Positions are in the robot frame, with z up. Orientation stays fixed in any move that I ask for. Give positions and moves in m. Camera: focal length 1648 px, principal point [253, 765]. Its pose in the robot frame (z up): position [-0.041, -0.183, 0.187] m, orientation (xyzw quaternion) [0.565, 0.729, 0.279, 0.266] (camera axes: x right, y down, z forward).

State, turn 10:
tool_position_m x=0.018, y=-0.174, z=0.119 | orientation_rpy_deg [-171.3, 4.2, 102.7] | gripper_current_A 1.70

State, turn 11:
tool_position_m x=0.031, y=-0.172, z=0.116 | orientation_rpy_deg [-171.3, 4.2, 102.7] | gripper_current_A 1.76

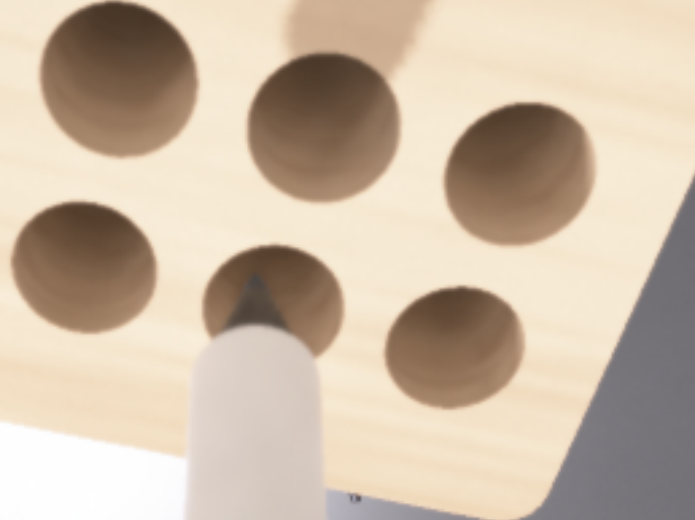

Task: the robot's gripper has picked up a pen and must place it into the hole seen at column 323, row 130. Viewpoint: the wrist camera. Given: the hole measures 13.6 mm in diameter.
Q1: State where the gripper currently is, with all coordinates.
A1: x=0.031, y=-0.172, z=0.116
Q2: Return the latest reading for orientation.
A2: [-171.3, 4.2, 102.7]
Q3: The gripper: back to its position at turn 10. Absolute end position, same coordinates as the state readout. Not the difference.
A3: x=0.018, y=-0.174, z=0.119
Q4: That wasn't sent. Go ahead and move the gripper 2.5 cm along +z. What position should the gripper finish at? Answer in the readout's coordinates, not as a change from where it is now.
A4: x=0.031, y=-0.172, z=0.141
